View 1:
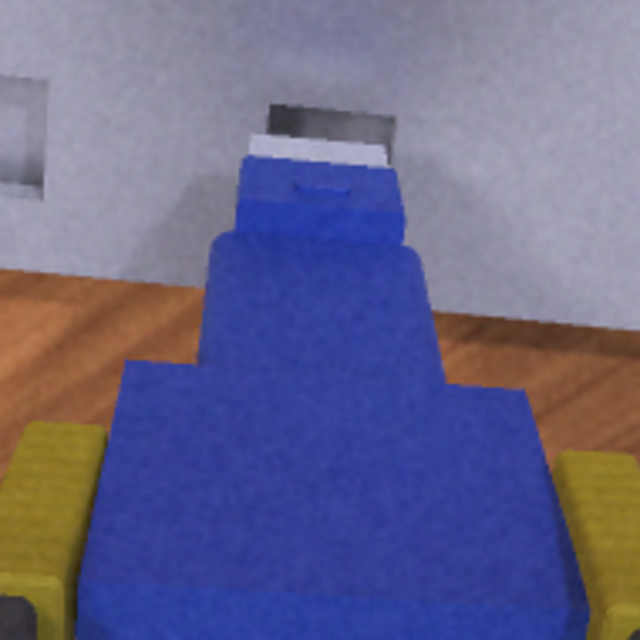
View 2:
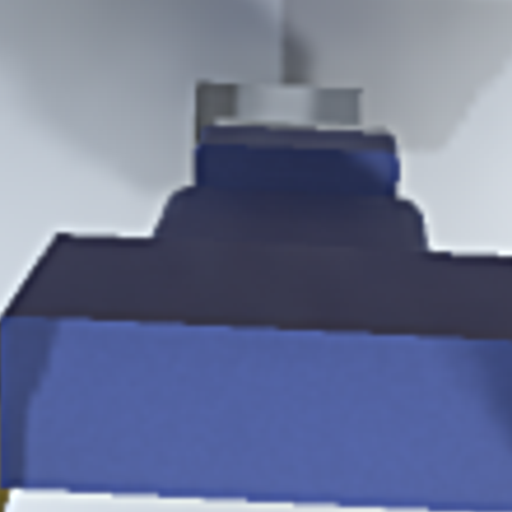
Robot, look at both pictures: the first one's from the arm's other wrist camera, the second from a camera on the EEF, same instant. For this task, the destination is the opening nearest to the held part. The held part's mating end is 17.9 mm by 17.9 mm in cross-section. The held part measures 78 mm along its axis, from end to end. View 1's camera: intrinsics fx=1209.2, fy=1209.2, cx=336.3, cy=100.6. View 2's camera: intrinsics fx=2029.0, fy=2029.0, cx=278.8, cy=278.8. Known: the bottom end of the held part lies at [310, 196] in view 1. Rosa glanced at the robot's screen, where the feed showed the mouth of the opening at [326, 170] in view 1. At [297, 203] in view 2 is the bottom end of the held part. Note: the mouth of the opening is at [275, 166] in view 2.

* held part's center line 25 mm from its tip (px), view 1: [314, 293]
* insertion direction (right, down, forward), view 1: [-0.02, -0.30, 0.95]
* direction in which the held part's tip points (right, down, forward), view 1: [-0.04, -0.38, 0.93]
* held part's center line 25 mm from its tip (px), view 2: [291, 253]
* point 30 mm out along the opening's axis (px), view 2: [274, 242]
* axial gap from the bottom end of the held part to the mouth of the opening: 13 mm
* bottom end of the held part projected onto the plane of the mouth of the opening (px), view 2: [296, 173]
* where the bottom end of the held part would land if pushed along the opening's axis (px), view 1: [311, 164]
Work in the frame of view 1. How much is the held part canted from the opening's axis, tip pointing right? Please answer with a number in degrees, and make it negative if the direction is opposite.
-1.3
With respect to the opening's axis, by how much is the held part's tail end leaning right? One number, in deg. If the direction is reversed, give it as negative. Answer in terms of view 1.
1.3
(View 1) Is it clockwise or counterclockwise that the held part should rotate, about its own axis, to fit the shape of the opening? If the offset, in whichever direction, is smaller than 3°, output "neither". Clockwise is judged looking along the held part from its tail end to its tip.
neither
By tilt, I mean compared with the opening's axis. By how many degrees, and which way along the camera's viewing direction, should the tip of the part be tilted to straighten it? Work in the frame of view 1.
4.8° away from the camera
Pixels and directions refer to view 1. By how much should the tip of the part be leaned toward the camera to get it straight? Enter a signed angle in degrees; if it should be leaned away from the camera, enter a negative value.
-4.8°
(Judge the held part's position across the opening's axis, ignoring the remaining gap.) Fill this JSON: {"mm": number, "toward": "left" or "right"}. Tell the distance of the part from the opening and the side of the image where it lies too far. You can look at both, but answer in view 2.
{"mm": 2, "toward": "right"}
